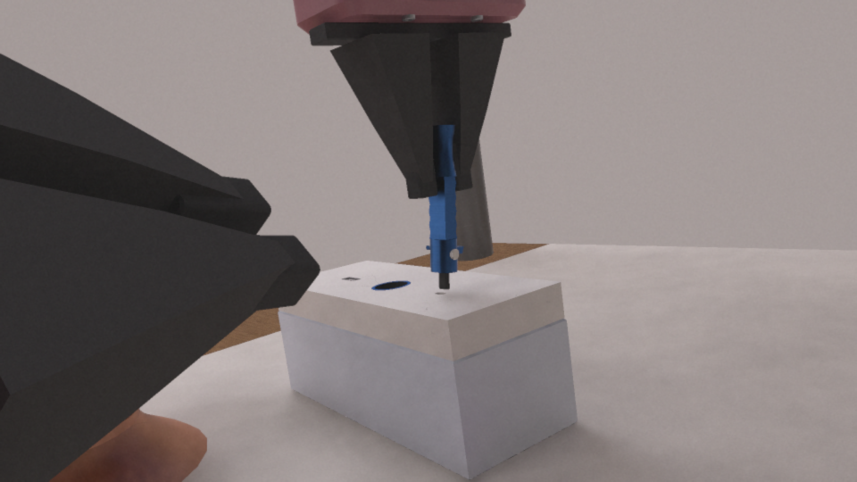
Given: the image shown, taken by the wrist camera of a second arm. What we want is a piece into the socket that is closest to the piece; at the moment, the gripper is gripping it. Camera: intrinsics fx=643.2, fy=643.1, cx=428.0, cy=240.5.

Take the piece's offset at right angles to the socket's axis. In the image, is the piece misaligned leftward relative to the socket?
No
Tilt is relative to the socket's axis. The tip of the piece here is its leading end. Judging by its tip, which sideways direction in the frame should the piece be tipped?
Right
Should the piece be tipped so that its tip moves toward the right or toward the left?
Its tip should move toward the right.
